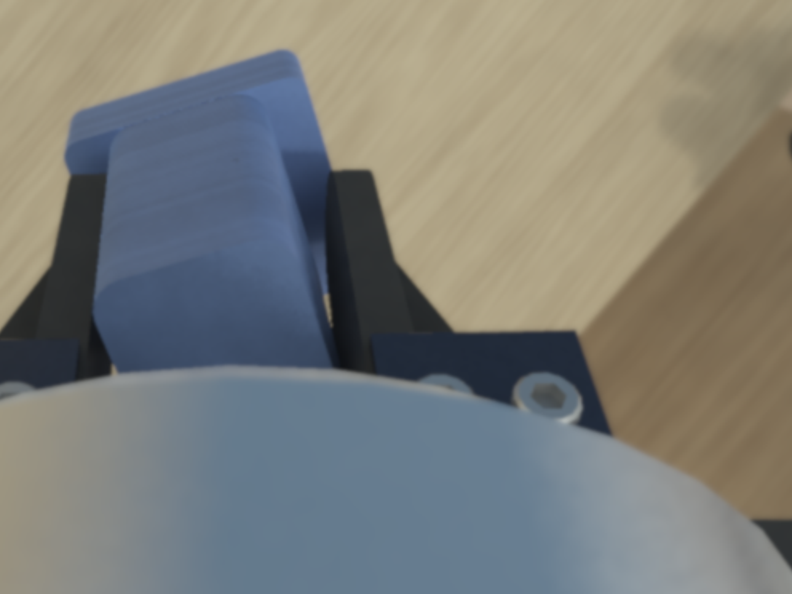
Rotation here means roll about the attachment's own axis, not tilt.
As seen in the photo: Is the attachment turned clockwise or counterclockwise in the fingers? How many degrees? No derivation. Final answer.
17 degrees counterclockwise

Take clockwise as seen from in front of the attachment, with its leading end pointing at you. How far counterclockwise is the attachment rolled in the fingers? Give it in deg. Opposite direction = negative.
-17
